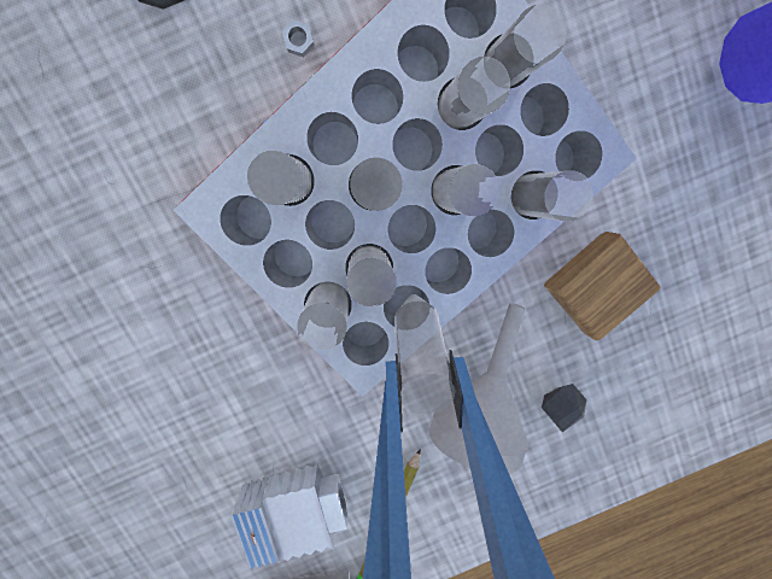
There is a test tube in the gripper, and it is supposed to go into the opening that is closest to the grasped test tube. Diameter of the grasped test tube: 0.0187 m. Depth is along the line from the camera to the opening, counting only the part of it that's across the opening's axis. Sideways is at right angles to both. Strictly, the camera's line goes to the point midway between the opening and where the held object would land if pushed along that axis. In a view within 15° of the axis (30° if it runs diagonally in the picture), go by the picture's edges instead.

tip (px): (413, 298)
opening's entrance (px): (406, 307)
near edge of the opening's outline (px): (397, 287)
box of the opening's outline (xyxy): [383, 285, 429, 330]
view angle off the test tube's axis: 32.8°
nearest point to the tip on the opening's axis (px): (407, 308)
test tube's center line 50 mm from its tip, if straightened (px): (430, 332)
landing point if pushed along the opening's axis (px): (412, 297)
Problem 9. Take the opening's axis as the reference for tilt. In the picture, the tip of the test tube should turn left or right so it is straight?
left
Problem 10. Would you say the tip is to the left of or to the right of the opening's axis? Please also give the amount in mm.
right, 4.5 mm
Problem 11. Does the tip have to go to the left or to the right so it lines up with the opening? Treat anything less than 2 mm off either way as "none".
left
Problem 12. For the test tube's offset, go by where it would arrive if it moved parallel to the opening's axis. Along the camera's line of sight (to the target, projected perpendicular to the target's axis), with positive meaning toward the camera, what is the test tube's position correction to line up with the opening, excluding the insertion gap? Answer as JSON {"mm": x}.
{"mm": -3.2}
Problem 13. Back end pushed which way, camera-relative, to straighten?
Toward the camera.
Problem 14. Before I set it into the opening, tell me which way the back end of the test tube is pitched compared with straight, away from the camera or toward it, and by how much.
Away from the camera by 16.7°
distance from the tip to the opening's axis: 5.5 mm
